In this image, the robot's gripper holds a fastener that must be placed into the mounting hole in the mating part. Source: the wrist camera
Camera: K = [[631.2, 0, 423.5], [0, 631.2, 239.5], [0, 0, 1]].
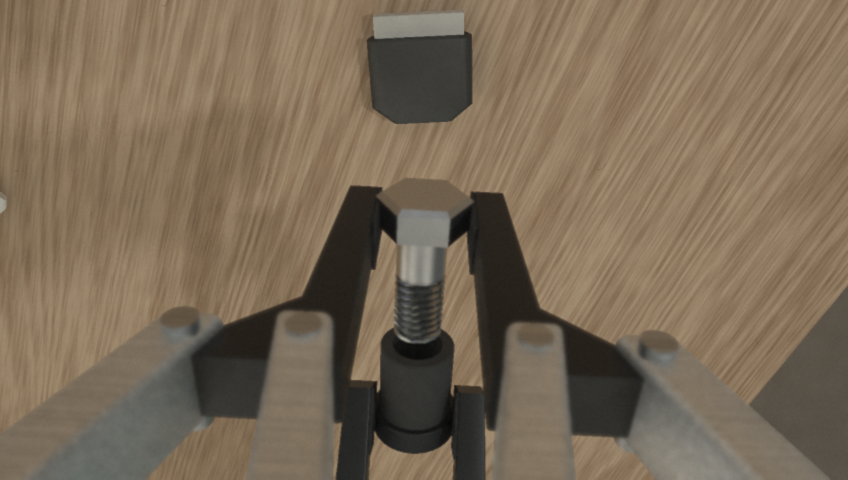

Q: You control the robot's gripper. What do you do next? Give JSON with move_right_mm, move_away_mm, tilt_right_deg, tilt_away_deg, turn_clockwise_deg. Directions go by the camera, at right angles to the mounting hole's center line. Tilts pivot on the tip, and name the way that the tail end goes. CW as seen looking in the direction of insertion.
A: {"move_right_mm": 0.2, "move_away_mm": 6.8, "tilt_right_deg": 0, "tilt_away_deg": 0, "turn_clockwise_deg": 0}
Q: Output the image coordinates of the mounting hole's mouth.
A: (417, 343)
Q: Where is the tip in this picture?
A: (417, 329)
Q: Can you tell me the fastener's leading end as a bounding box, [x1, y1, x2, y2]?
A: [394, 315, 440, 344]
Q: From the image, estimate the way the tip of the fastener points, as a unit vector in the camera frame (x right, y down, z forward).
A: [-0.05, 0.87, 0.49]
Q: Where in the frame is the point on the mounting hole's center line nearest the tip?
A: (419, 310)
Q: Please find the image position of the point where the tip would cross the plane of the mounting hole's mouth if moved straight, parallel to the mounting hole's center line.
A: (415, 363)
